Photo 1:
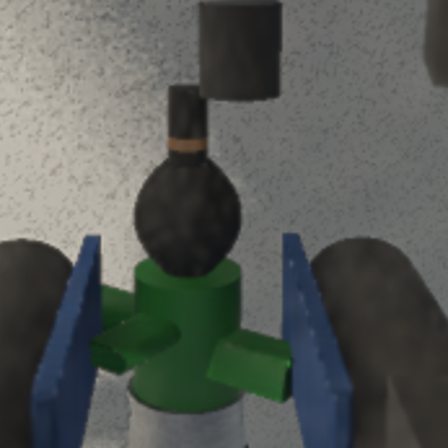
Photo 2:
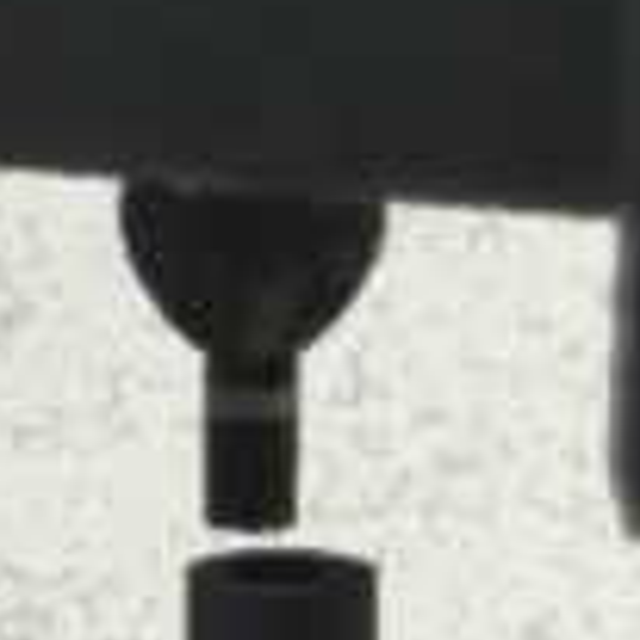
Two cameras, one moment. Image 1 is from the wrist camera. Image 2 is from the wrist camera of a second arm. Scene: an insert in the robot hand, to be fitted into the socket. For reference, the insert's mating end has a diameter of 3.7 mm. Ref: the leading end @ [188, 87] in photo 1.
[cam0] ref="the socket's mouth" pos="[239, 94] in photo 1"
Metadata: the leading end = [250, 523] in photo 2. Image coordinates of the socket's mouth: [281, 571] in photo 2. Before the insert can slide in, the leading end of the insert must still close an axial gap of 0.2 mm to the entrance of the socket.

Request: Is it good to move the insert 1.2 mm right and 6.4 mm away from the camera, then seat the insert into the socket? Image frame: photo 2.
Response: Not yet. That move goes the wrong way. Shift the insert 1.2 mm right and 6.4 mm towards the camera. Then push it straight in.
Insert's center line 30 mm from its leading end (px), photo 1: [187, 401]
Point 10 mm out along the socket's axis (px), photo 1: [239, 209]
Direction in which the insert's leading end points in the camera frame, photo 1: [0.00, -0.99, -0.15]
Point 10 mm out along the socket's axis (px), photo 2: [284, 291]
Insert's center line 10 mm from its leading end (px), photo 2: [252, 262]
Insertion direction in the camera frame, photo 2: [-0.01, 0.98, 0.20]
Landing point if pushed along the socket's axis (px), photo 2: [250, 527]
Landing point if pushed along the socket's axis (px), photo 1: [188, 85]

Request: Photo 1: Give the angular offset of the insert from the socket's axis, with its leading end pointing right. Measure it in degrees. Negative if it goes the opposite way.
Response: 0
